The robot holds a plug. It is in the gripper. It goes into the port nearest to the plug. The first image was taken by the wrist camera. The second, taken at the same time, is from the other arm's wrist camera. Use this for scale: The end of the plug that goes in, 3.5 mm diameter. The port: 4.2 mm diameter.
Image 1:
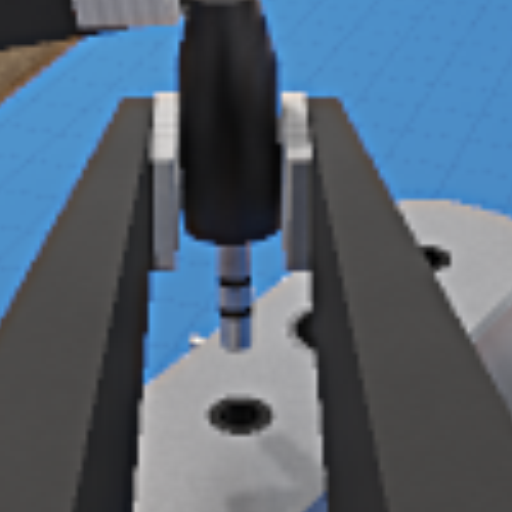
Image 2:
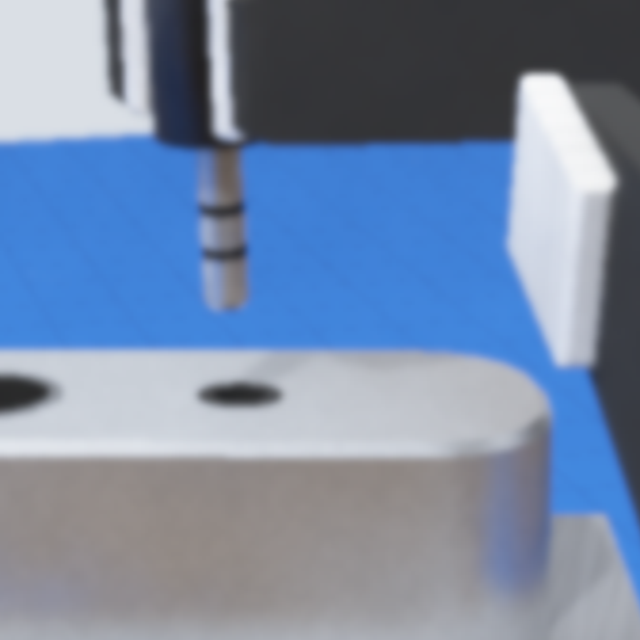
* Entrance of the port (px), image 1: (240, 415)
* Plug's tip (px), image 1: (237, 347)
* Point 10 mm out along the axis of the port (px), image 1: (240, 334)
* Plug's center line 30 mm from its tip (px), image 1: (227, 73)
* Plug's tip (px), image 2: (227, 306)
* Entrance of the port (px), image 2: (239, 395)
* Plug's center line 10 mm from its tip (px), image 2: (220, 183)
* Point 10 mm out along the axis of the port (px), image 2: (238, 272)
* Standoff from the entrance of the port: 8 mm
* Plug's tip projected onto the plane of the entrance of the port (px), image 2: (228, 398)
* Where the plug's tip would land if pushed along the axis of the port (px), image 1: (237, 408)

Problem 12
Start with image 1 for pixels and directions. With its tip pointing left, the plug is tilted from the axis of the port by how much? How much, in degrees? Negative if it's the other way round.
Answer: -2

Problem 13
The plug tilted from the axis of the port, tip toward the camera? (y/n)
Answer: Yes

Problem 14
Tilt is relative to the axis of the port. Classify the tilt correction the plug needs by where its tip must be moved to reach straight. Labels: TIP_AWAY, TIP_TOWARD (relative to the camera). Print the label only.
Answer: TIP_AWAY

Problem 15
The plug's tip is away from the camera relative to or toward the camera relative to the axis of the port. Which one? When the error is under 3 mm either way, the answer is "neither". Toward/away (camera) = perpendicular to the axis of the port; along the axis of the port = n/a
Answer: neither

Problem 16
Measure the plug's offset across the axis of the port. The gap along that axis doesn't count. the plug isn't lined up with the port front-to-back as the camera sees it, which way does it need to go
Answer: forward, toward the camera
